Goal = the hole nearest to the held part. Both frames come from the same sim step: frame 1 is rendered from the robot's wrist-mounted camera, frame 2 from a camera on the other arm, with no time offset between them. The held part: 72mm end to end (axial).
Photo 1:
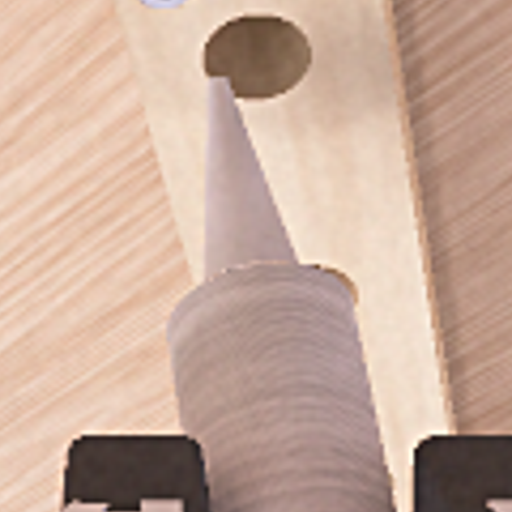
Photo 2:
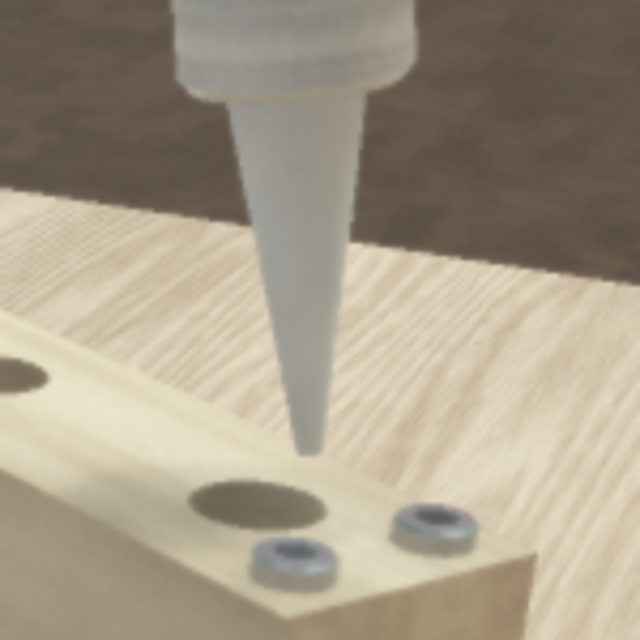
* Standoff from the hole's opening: 3.9 mm
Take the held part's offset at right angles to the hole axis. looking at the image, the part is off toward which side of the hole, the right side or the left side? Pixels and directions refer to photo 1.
the left side
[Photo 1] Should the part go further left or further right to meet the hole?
right
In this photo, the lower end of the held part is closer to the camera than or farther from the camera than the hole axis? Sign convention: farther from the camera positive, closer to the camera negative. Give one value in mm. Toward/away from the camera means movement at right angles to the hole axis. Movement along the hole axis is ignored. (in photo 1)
-0.5
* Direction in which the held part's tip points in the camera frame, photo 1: [-0.11, -0.86, 0.49]
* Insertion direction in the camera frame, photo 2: [-0.04, 0.87, 0.49]
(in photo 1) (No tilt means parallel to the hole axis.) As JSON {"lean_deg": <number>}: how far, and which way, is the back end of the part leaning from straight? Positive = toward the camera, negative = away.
{"lean_deg": -7}
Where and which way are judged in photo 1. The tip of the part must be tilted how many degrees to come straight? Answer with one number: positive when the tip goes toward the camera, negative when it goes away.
-7°
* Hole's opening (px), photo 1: [256, 58]
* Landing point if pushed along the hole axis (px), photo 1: [216, 56]
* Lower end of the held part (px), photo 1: [217, 83]
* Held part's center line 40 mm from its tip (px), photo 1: [278, 425]
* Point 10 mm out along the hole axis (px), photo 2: [271, 380]
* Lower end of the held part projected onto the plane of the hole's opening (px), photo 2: [303, 500]
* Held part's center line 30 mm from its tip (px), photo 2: [295, 51]
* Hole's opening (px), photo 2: [257, 505]
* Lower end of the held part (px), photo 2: [309, 452]
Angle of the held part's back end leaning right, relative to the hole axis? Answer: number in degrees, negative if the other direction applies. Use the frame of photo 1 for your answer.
6
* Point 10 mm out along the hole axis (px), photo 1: [260, 127]
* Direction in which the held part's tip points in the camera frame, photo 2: [0.10, 0.90, 0.43]
